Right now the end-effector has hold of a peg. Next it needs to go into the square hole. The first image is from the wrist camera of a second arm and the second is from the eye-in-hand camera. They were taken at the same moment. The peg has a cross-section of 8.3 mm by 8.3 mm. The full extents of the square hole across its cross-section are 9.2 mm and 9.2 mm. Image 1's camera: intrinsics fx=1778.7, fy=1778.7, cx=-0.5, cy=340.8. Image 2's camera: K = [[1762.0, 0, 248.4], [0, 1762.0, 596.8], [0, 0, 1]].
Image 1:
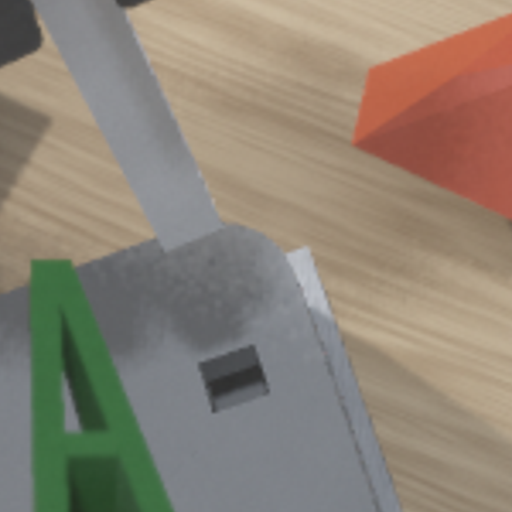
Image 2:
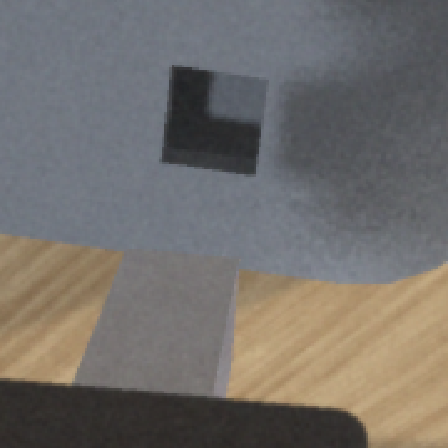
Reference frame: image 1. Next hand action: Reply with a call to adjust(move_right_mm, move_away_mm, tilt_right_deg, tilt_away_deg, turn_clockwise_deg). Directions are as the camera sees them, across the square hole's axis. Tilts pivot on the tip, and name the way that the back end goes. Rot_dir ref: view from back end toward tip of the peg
adjust(-4.3, -0.4, 0, 0, 3)
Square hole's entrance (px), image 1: (233, 378)
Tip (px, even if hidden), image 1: (186, 218)
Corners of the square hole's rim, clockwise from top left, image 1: (197, 363), (254, 343), (270, 393), (212, 413)
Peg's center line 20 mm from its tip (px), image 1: (144, 134)
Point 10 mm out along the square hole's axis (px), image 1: (218, 348)
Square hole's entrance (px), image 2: (213, 121)
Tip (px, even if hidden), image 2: (180, 305)
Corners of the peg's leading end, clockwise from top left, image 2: (134, 254), (231, 262), (225, 355), (130, 346)
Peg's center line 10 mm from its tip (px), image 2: (168, 349)
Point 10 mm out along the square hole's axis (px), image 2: (206, 145)
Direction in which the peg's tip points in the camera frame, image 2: [0.05, -0.46, 0.89]
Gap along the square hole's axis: 43 mm
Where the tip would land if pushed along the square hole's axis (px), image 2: (219, 166)
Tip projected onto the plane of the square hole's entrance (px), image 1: (257, 363)
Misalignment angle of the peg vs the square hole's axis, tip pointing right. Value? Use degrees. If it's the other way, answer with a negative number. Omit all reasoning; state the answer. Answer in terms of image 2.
0
